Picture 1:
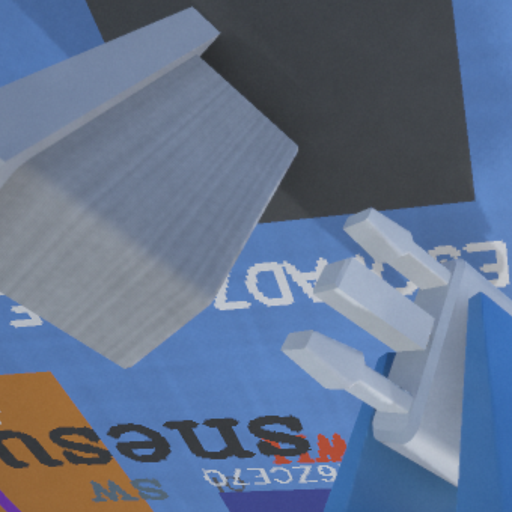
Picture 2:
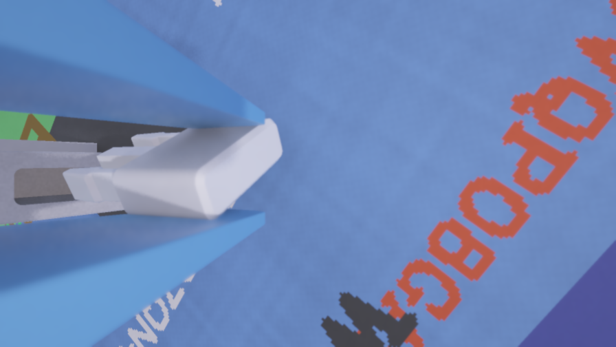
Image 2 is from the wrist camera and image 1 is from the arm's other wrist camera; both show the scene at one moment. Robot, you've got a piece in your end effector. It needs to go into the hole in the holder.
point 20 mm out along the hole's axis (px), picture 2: [129, 188]
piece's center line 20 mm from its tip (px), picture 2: [178, 164]

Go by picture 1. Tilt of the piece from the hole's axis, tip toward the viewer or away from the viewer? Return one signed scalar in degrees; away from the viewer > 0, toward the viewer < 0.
-1

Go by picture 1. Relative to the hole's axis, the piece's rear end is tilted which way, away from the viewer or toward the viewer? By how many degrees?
1° away
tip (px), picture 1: [329, 273]
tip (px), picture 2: [109, 164]
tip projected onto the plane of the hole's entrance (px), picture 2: [75, 163]
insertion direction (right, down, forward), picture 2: [-0.88, -0.03, 0.47]

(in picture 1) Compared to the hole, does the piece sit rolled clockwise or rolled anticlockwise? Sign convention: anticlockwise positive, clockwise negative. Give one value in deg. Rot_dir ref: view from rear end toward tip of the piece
25

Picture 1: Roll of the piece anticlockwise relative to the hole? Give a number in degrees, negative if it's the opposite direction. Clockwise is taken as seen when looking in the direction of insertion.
25
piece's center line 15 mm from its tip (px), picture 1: [409, 330]
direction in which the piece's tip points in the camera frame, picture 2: [-0.90, 0.00, 0.43]
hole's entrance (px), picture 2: [72, 184]

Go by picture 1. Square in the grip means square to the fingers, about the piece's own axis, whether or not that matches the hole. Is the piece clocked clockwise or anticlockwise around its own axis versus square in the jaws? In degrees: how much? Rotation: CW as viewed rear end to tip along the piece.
26° anticlockwise

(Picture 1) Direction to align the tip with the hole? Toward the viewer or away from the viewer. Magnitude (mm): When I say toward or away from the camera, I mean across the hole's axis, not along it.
2.7 mm away

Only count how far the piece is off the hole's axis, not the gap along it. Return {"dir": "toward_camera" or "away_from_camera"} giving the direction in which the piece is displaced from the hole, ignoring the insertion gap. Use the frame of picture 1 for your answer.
{"dir": "toward_camera"}

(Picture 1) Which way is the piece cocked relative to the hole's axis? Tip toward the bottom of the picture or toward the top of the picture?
down

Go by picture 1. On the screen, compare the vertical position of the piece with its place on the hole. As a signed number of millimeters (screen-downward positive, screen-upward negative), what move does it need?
+4.1 mm
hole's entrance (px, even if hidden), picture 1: [230, 238]
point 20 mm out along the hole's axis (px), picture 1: [344, 327]
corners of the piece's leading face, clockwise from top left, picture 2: [62, 172], [137, 134], [147, 157], [75, 200]
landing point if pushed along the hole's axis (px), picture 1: [256, 213]
